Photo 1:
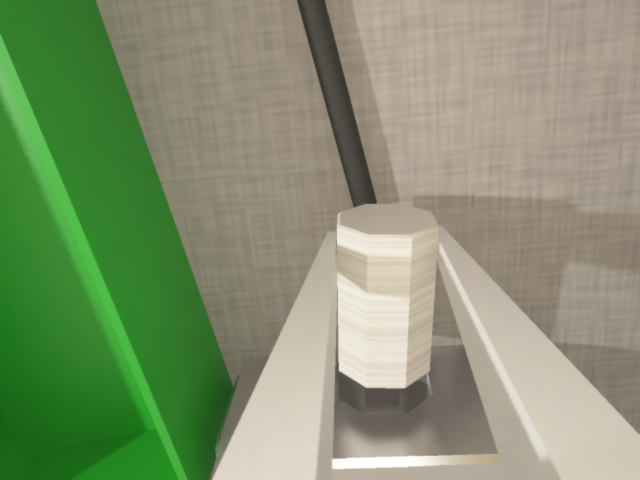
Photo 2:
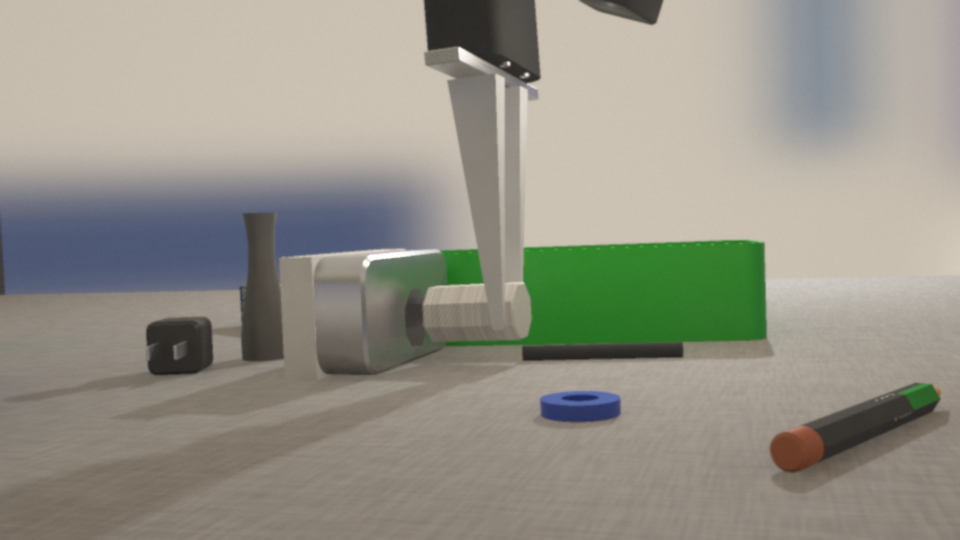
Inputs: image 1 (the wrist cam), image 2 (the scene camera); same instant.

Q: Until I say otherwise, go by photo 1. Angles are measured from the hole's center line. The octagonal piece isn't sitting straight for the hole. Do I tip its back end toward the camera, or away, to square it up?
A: Away

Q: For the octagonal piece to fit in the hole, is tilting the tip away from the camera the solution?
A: No

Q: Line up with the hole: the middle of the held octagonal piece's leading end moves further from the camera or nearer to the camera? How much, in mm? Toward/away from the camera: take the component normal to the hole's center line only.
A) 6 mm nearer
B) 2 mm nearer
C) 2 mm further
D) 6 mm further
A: C

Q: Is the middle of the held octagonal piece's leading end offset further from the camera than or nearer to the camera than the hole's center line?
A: nearer

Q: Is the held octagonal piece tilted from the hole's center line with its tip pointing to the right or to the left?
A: left
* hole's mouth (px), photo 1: (383, 383)
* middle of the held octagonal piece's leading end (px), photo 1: (382, 362)
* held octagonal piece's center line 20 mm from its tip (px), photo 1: (384, 304)
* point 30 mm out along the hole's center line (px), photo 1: (379, 298)
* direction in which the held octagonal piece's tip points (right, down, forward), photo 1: [0.02, 0.93, 0.38]
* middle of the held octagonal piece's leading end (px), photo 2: (433, 313)
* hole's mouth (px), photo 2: (416, 318)
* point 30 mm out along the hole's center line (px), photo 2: (473, 317)
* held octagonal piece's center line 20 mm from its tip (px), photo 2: (471, 312)
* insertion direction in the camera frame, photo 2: [-0.95, 0.02, 0.32]
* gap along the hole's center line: 9 mm
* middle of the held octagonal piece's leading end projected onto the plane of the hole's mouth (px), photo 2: (416, 314)
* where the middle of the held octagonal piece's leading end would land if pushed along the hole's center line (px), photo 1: (384, 388)

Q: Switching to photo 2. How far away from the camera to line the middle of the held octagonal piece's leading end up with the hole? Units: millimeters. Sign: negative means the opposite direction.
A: 0
